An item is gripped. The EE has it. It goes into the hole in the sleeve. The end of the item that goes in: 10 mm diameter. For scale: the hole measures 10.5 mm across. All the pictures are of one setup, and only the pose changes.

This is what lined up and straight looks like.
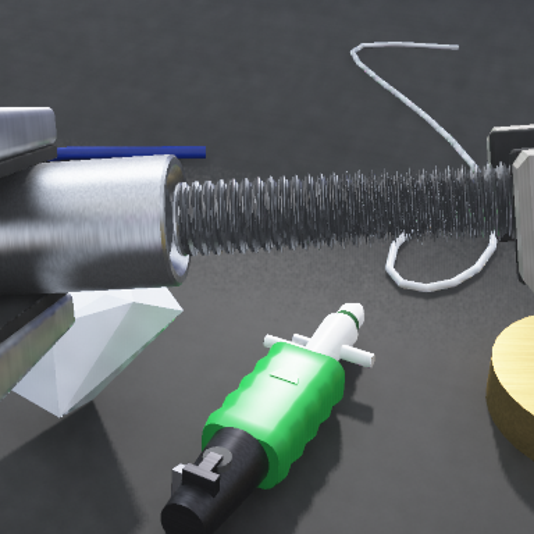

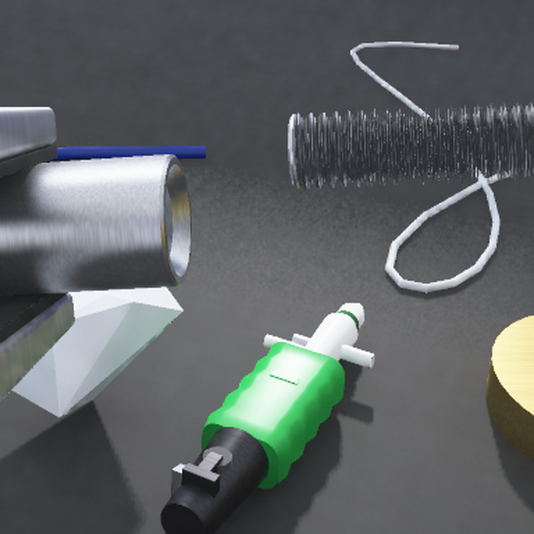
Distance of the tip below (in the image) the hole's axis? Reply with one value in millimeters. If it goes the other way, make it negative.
-7.8
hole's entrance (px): (178, 219)
